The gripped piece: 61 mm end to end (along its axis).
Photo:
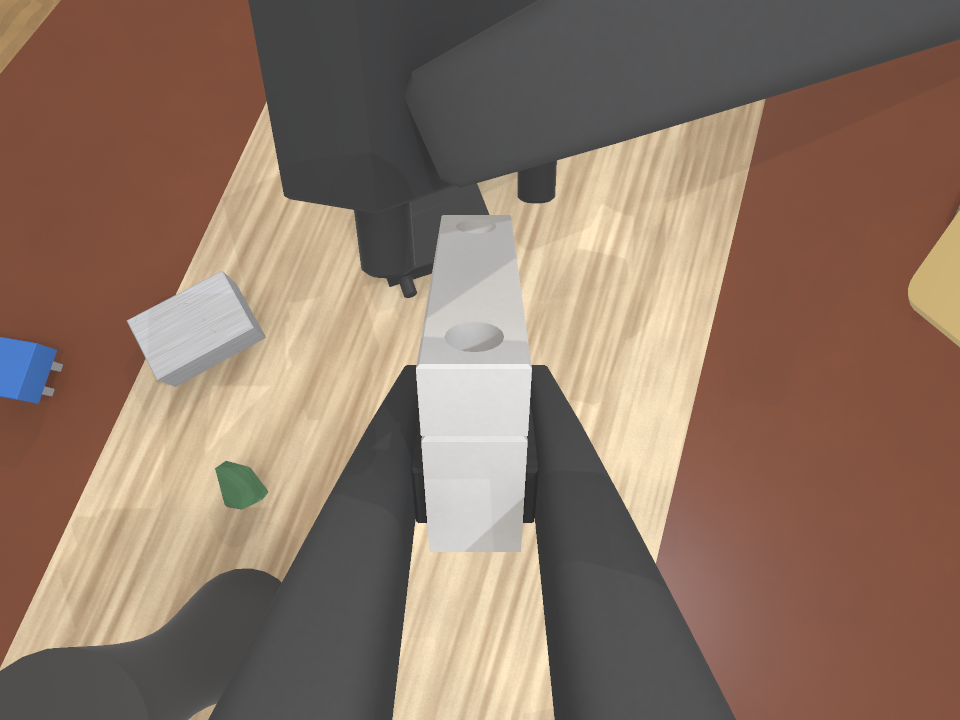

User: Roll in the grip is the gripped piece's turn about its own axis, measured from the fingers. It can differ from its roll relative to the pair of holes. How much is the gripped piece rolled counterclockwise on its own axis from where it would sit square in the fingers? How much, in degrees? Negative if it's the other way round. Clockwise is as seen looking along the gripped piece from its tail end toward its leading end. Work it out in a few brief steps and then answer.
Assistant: Across its leading end, its midline runs from (457, 225) to (493, 231)
Square in the fingers, that would run from (453, 229) to (496, 228)
So it's rolled about 31° clockwise
=> -31

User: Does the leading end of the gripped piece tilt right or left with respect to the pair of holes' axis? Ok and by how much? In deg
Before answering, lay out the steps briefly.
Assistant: Leading end at (475, 228)
20 mm back along its center line: (472, 84)
If it were straight, that would be at (474, 85)
The difference has a component of 2.3 px left
At about 7.38 px/mm, that's 2.3 / 7.38 = 0.3 mm
Its tail end leans asin(0.3 / 20) = 1° that way, so its leading end points right
=> right, 1°

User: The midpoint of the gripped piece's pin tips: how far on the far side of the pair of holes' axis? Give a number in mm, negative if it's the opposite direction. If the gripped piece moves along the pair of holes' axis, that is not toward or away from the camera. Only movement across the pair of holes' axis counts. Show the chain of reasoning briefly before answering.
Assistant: Leading end at (475, 228), pair of holes at (475, 270)
Gap along the axis ≈ 7.1 mm
Pushed straight in, it lands at (475, 271)
Its miss has a component of 0.4 px closer to the camera
Scale that way ≈ 2.58 px/mm
Offset = 0.4 / 2.58 = 0.2 mm
=> -0.2

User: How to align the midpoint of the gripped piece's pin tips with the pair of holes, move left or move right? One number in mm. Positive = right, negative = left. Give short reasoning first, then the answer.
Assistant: Leading end at (475, 228), pair of holes at (475, 270)
Gap along the axis ≈ 7.1 mm
Pushed straight in, it lands at (475, 271)
Its miss has a component of 0.1 px left
Scale that way ≈ 6.23 px/mm
Offset = 0.1 / 6.23 = 0.0 mm
=> 0.0

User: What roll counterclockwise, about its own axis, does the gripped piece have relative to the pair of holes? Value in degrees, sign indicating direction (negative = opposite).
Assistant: -32

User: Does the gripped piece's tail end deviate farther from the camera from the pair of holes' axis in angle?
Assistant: yes

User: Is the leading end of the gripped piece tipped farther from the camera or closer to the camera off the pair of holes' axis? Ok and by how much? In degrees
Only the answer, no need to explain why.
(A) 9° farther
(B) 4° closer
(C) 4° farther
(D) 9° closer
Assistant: B

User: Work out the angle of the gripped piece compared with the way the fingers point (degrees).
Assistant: 68°

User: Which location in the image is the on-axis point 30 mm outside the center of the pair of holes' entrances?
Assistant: (474, 61)

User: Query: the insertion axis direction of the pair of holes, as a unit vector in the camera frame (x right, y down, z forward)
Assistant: [0.00, 0.84, 0.55]

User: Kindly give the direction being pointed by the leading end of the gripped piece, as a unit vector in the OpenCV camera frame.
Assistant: [0.02, 0.87, 0.49]

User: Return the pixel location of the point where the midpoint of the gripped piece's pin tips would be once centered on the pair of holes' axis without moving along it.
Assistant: (475, 228)

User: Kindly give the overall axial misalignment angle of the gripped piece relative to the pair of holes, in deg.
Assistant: 4°

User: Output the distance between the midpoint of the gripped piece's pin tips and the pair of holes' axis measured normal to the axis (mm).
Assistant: 0.1 mm
